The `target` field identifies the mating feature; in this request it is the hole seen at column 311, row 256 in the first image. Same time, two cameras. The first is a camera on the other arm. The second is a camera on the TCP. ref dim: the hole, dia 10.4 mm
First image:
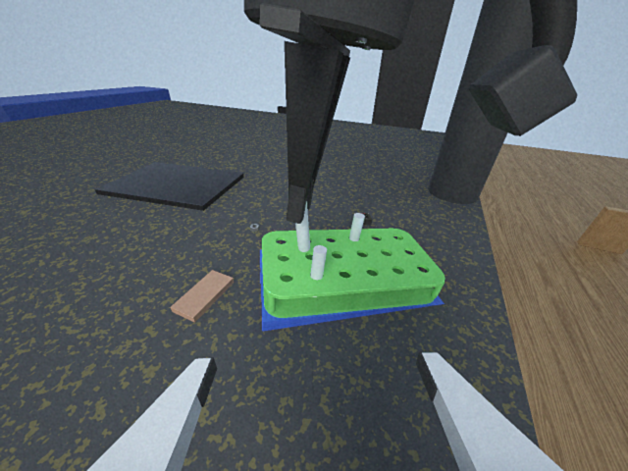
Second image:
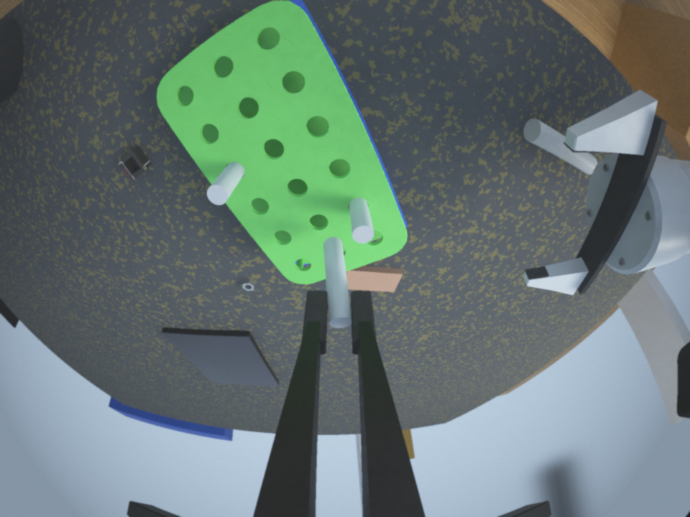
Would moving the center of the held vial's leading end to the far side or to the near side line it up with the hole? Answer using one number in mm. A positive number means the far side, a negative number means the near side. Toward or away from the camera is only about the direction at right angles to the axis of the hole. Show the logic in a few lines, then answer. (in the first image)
The first image: tip at (304, 248), hole at (311, 256)
The second image: tip at (332, 242), hole at (318, 222)
Let g be the gap along the axis, d the offset away from the first image's camera, and s the offset to the right in the first image
s ≈ -6.3 mm
In the first image it looks 5.3 mm out along the axis: 0.78 g + 0.63 d + 0.01 s = 5.3
In the second image it looks 7.9 mm across the axis (right is positive): -0.96 d - 0.29 s = 7.9
Solving: g = 12.0 mm, d = -6.3 mm
So: 6.3

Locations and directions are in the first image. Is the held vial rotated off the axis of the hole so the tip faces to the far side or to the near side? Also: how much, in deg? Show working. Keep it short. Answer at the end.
Tip at (304, 248)
20 mm back along its center line: (302, 228)
If it were straight, that would be at (306, 227)
The difference has a component of 0.5 px to the near side
At about 0.71 px/mm, that's 0.5 / 0.71 = 0.7 mm
Its rear end leans asin(0.7 / 20) = 2° that way, so its tip points to the far side
So: far side, 2 degrees

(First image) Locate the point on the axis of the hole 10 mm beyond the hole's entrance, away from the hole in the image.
(312, 246)

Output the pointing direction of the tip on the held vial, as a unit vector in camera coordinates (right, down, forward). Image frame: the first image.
[0.05, 0.80, 0.59]

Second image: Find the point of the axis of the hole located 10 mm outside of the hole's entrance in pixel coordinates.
(317, 233)

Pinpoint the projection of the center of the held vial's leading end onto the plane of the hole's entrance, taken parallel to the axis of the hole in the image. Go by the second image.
(332, 229)

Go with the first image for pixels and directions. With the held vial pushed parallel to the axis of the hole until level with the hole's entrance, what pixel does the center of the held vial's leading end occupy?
(303, 259)
